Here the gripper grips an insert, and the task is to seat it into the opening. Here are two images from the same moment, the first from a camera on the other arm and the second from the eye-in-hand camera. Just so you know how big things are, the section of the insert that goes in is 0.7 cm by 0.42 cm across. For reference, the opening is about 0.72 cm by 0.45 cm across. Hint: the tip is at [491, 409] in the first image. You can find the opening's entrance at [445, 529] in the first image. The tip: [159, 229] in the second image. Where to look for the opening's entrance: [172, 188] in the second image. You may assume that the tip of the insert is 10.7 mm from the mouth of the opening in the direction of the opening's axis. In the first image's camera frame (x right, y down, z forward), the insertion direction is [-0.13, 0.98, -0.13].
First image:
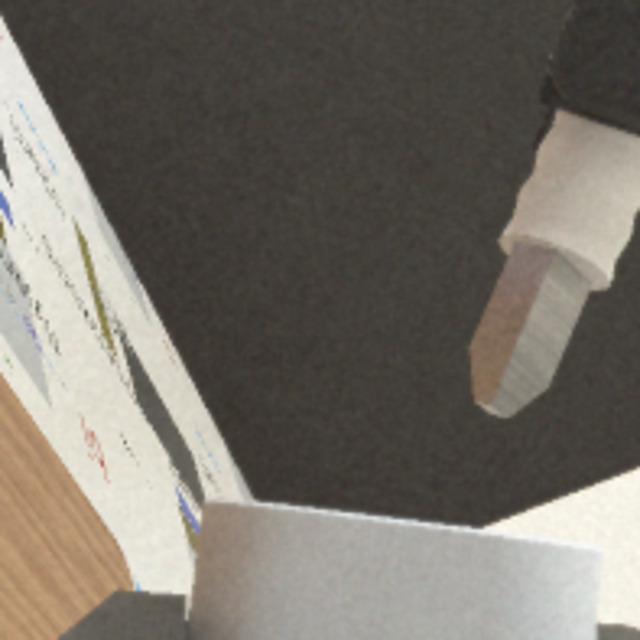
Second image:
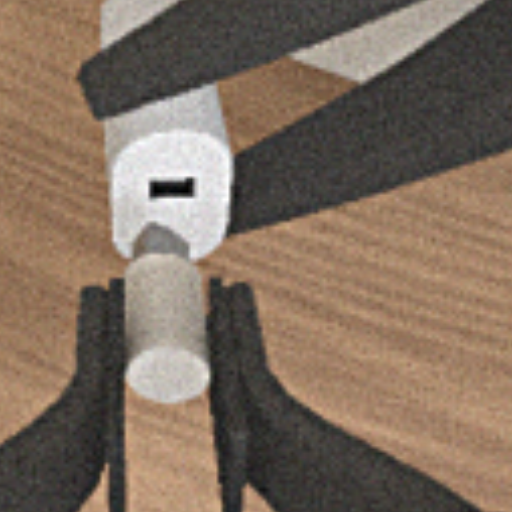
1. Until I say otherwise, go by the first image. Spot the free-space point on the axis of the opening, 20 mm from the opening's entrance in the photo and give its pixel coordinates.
[471, 292]
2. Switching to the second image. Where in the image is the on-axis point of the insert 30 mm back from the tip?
[166, 354]
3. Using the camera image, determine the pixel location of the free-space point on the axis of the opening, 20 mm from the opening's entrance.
[187, 285]
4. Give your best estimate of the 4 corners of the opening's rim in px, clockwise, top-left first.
[149, 180], [196, 177], [195, 196], [149, 199]
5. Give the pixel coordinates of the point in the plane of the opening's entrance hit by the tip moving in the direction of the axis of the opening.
[152, 178]
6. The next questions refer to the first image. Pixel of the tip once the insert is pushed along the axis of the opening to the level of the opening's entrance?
[477, 535]
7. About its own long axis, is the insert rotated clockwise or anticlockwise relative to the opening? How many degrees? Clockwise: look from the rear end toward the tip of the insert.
Clockwise, 30.4 degrees
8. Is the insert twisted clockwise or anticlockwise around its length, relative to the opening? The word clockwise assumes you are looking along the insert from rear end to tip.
Clockwise
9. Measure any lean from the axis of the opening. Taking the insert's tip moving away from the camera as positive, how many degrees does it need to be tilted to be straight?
3.3°
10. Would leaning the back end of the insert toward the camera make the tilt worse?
No
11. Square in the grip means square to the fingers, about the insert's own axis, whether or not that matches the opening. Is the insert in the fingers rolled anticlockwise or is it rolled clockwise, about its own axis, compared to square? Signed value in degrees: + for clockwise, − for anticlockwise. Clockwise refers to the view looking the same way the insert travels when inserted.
30.4
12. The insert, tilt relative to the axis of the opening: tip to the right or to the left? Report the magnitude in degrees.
Left, 16.6 degrees
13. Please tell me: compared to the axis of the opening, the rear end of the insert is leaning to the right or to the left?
Right
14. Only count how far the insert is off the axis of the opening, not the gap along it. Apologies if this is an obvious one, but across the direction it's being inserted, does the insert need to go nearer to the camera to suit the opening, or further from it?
nearer
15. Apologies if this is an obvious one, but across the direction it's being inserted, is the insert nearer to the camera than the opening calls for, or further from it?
further
